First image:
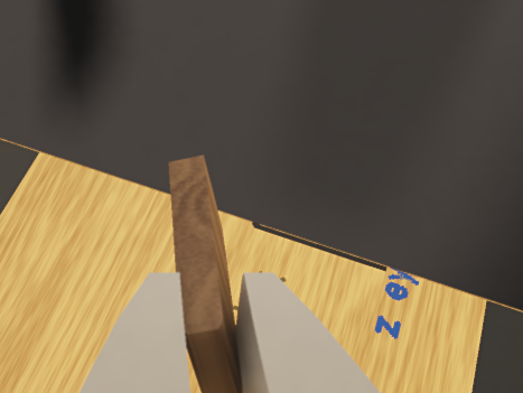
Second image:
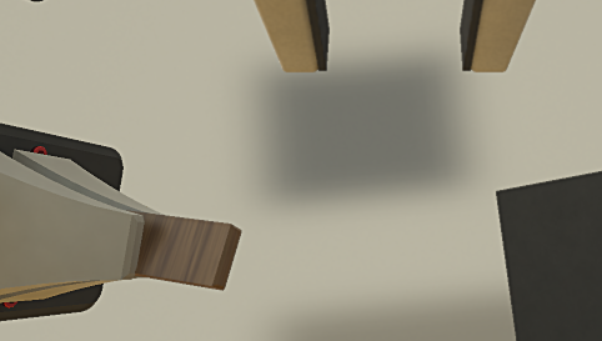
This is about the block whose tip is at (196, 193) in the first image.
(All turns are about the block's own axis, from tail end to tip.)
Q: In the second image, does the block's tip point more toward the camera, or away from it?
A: Toward

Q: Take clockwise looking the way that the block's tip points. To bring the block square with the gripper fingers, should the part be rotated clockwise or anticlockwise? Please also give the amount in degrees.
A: 15 degrees clockwise

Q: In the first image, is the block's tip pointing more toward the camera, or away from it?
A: Away

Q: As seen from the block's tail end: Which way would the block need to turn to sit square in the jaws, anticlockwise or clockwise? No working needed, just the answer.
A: Clockwise

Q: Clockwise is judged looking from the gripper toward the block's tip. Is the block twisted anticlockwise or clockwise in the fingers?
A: Anticlockwise
